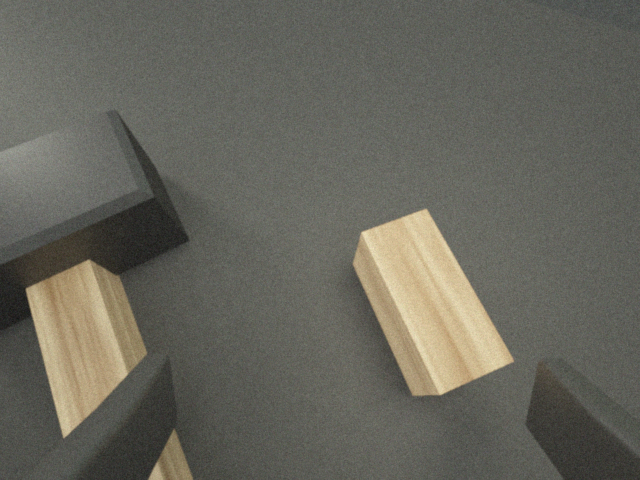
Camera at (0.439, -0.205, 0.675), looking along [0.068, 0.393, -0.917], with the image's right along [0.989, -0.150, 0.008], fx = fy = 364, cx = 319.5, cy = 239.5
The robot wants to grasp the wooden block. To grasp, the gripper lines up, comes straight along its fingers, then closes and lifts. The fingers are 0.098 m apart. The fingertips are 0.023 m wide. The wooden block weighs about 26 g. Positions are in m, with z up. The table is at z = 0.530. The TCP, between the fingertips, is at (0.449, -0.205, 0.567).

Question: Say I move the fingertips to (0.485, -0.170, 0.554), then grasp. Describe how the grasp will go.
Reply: It's held firmly, and lifts cleanly.

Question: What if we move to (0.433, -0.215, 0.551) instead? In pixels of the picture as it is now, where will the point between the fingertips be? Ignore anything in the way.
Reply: (302, 437)

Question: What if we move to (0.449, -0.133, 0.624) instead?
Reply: (313, 17)

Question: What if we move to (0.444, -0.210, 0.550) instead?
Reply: (334, 412)

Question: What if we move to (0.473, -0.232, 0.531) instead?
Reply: (425, 466)

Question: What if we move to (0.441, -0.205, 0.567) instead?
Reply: (323, 397)
